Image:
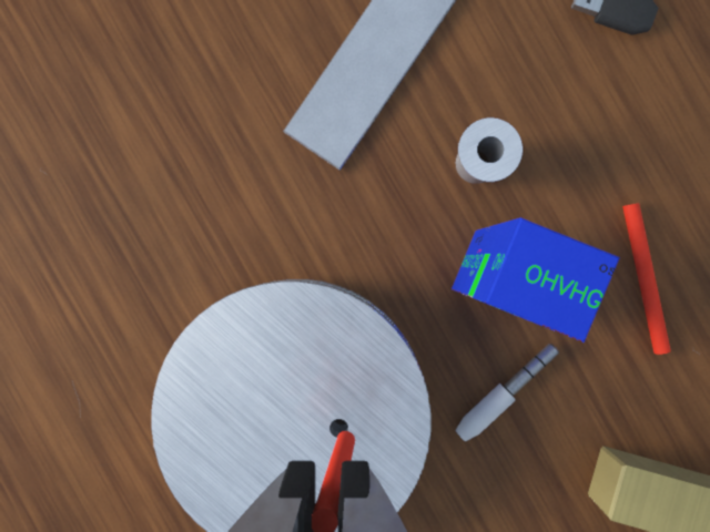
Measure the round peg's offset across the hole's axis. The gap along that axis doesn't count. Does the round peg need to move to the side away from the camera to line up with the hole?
Yes
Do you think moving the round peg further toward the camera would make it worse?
Yes
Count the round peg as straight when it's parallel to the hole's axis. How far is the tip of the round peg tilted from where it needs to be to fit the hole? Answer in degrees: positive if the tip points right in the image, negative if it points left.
+2°
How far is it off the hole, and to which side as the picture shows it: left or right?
4 mm to the right
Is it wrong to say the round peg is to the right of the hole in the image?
No
